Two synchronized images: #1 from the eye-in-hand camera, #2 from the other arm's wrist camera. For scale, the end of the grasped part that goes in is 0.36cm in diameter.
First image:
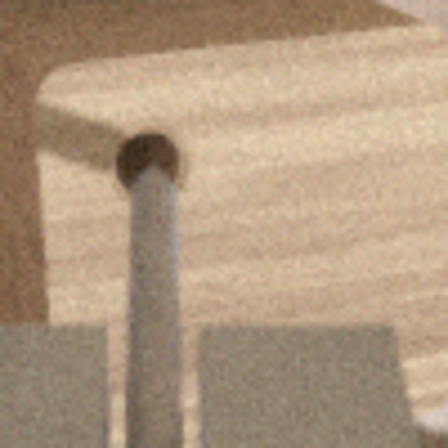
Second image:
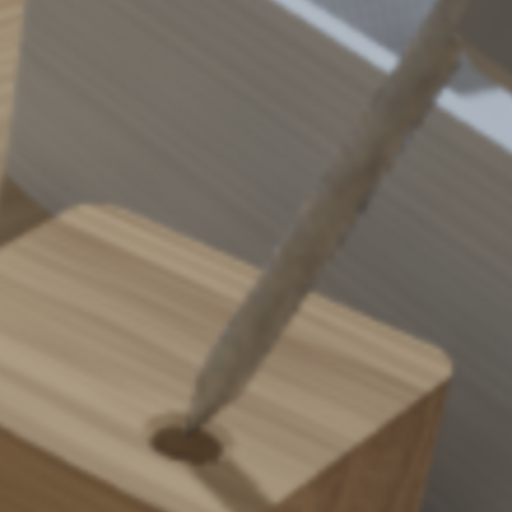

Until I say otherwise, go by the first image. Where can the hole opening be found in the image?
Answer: (150, 166)

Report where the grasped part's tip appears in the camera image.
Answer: (153, 166)

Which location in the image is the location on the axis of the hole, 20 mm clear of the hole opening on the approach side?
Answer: (229, 234)

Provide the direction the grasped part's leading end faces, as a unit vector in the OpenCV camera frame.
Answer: [-0.01, -0.46, 0.89]

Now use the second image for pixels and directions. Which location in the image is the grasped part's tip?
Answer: (186, 434)

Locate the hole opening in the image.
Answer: (188, 437)

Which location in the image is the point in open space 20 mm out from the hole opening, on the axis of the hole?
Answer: (228, 207)

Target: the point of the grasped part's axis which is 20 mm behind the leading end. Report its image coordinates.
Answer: (318, 232)

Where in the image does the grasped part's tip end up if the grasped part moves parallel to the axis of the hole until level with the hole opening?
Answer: (185, 436)

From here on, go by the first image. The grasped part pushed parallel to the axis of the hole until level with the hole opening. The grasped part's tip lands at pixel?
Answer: (153, 166)

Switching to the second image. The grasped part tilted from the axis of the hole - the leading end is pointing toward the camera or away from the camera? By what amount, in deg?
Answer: 0°

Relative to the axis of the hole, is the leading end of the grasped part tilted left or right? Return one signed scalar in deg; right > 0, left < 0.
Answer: -19

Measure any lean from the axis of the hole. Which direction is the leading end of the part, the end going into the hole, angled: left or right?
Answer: left

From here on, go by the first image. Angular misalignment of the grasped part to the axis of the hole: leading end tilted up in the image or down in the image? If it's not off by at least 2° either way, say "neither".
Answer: Up
